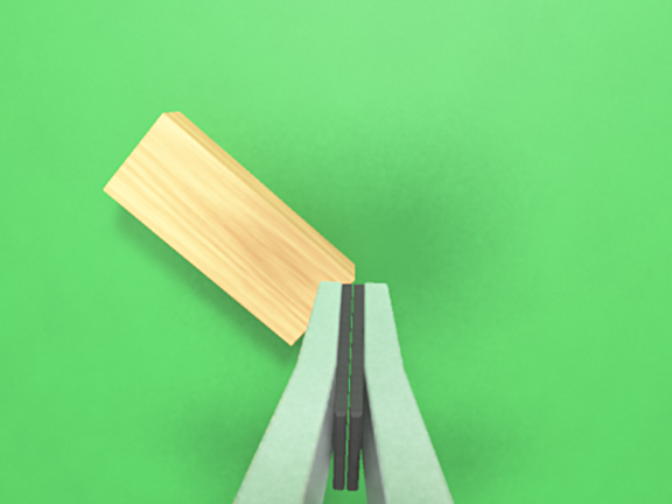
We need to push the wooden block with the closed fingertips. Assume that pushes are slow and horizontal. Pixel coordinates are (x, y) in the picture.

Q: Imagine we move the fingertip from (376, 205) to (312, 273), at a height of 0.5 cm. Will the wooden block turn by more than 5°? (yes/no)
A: yes
